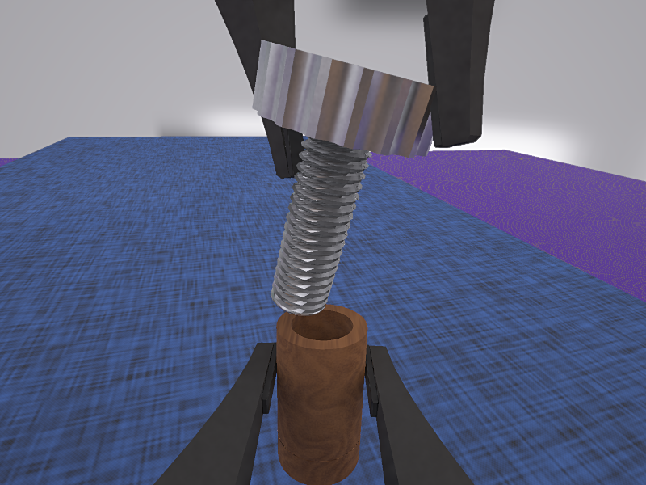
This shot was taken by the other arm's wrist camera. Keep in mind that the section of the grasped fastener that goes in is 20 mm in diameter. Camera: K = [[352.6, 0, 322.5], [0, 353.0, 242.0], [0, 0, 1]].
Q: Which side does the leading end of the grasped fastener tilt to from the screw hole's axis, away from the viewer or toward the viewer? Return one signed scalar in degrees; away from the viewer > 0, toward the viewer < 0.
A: 12

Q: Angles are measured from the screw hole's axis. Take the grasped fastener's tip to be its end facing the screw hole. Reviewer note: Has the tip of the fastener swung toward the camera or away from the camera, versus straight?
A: The tip has swung 12° away from the camera.

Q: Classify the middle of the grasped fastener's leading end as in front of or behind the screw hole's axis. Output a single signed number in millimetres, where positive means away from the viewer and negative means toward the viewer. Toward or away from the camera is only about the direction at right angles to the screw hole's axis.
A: 4.4

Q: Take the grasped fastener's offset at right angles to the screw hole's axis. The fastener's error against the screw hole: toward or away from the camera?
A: Away

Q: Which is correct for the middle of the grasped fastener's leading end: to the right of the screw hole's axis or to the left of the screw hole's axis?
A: left

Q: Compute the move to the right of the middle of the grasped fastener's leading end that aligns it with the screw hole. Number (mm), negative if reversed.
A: 8.2

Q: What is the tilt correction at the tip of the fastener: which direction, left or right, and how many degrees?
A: Right, 12°
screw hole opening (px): (322, 323)
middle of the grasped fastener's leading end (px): (298, 298)
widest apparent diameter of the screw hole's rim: 62 px
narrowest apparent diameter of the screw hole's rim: 31 px
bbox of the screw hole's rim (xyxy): [291, 309, 353, 340]
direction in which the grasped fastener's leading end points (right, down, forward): [-0.23, 0.86, 0.46]
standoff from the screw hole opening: 7.2 mm
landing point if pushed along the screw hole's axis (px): (298, 317)
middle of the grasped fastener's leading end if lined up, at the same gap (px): (322, 304)
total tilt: 17 degrees
